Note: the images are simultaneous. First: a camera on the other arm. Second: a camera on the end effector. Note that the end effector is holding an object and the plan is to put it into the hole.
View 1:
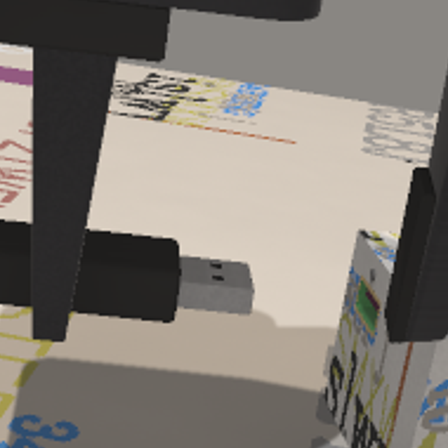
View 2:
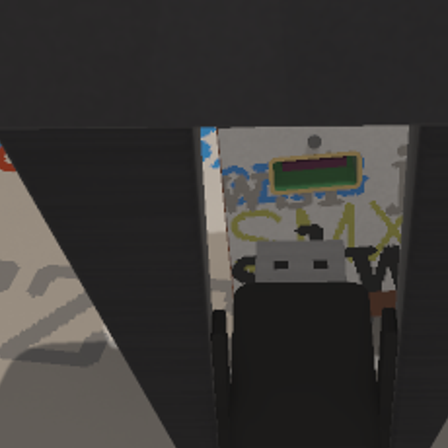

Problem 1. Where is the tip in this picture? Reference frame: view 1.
(249, 288)
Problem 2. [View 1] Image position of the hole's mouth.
(367, 306)
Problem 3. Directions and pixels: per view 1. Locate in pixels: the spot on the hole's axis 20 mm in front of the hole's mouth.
(245, 295)
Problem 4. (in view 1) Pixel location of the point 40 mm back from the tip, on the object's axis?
(3, 261)
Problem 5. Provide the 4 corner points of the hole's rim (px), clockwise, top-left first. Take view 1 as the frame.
(361, 278), (379, 305), (373, 334), (355, 306)
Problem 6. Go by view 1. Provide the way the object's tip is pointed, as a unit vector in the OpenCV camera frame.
[0.99, 0.10, 0.05]
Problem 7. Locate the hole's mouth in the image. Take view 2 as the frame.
(315, 173)
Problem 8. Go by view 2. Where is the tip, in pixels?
(299, 253)
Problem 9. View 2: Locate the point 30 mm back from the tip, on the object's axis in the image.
(303, 403)
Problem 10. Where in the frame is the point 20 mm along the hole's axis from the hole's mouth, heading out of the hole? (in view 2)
(329, 254)
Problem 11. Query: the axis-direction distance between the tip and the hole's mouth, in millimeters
18.7 mm
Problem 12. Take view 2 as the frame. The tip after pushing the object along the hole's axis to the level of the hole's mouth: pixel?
(289, 176)
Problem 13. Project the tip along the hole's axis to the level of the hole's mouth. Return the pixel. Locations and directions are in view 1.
(361, 298)
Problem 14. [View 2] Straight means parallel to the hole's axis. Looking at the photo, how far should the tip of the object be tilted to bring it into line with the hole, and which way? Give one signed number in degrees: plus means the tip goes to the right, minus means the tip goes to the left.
-4°
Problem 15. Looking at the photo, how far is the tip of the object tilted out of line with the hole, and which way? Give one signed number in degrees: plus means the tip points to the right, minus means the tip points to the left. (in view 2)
4°
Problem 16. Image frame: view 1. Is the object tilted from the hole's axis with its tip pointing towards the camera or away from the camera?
Towards
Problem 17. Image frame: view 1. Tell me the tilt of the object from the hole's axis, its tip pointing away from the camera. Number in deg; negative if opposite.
-4
